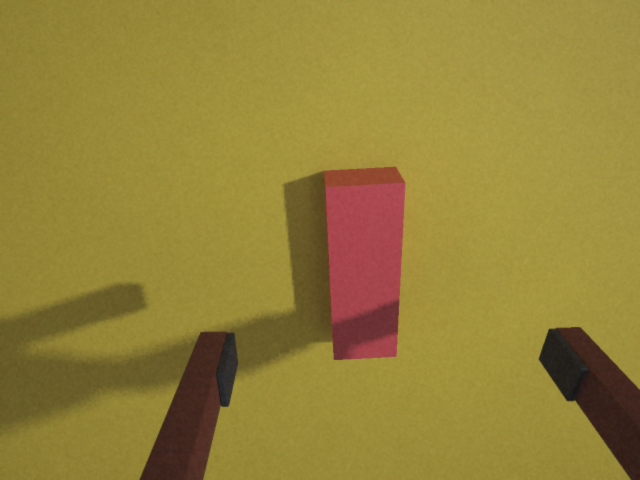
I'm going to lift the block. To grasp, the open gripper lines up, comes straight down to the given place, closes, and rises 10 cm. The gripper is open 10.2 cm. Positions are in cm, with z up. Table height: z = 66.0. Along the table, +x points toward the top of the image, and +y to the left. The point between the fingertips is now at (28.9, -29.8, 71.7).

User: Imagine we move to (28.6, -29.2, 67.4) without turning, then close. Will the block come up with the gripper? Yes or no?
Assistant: Yes
